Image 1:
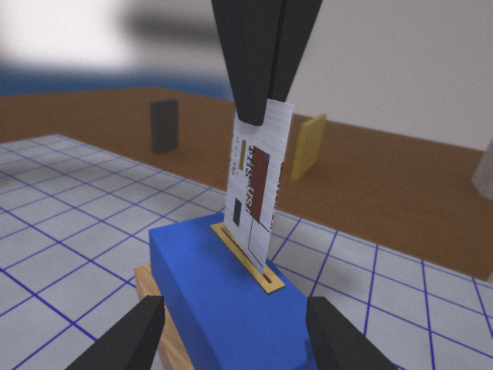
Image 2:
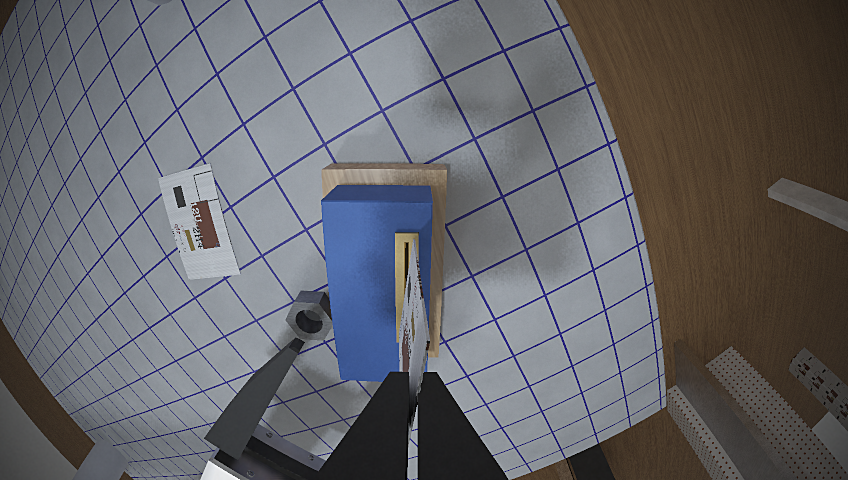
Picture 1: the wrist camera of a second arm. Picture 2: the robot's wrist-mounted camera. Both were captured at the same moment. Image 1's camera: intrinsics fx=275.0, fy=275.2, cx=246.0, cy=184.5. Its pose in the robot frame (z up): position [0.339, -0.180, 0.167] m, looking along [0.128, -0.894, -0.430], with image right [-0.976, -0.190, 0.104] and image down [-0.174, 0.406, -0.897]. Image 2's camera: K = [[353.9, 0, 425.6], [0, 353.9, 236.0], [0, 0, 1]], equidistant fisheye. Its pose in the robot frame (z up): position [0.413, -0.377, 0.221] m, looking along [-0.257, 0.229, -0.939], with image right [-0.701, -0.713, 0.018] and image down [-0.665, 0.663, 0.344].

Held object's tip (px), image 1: (240, 246)
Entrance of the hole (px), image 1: (242, 251)
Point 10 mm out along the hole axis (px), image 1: (244, 237)
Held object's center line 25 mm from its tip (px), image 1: (245, 209)
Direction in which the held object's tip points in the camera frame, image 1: [-0.12, 0.92, 0.36]
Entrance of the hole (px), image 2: (406, 292)
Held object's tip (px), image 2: (406, 289)
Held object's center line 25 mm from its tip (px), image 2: (407, 314)
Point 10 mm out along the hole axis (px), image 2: (405, 302)
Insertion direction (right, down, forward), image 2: [-0.02, -0.34, 0.94]
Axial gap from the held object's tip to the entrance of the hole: 1.7 mm
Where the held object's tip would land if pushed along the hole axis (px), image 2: (406, 287)
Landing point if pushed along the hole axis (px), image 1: (240, 248)

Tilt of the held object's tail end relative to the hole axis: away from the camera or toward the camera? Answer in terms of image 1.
Away

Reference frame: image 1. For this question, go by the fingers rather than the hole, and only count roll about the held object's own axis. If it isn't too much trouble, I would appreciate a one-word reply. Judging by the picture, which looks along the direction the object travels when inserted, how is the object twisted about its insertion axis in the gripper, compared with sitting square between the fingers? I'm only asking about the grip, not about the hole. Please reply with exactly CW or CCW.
CW

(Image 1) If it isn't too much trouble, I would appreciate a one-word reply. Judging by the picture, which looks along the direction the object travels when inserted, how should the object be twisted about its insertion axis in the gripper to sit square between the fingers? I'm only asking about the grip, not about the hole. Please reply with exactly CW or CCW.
CCW

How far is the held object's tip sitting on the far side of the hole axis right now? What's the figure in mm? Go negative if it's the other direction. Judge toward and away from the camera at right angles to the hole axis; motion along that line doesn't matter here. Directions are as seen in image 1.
2.2

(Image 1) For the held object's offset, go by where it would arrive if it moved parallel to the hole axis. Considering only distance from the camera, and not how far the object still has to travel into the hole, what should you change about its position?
Move it closer to the camera

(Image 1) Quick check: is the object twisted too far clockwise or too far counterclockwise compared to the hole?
clockwise

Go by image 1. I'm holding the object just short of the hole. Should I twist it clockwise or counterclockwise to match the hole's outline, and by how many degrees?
Counterclockwise, 8 degrees.

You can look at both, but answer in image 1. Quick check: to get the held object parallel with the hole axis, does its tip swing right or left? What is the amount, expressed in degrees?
1 degree right
